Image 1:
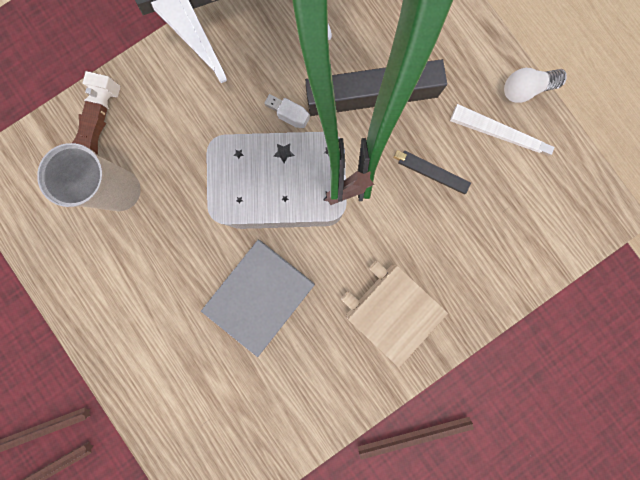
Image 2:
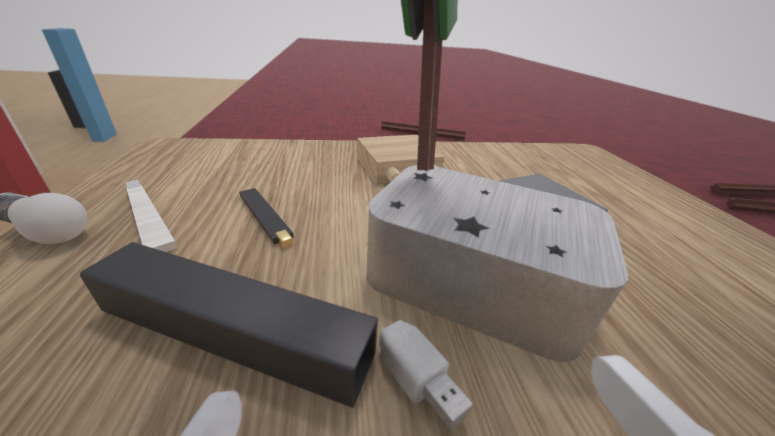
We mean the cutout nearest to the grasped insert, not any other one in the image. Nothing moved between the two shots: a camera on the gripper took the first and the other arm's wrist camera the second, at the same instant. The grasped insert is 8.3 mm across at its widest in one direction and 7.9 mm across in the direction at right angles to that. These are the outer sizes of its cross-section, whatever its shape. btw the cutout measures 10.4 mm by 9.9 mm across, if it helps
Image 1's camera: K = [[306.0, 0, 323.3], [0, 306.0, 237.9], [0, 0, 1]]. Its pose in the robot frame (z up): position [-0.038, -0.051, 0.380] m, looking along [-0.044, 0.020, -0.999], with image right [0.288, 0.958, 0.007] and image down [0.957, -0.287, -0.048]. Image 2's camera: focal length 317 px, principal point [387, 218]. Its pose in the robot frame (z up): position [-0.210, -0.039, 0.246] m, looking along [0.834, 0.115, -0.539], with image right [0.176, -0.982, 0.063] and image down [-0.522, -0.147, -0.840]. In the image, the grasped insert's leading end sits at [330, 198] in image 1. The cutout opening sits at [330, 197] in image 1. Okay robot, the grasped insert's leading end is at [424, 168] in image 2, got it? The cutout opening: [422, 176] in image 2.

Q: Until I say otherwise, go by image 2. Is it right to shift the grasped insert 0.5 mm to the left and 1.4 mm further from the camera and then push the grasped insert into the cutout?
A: No. That move goes the wrong way. Tilt the grasped insert's rear end 4° to the right and 8° nearer to the camera, pivoting on its leading end. Move the grasped insert 0.5 mm to the left and 1.4 mm nearer to the camera. Then push it straight in.
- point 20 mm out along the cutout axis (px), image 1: [331, 191]
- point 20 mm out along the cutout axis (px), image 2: [427, 135]
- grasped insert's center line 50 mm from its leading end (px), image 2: [431, 49]
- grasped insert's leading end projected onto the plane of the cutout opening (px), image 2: [423, 175]
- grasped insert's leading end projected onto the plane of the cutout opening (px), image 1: [330, 199]
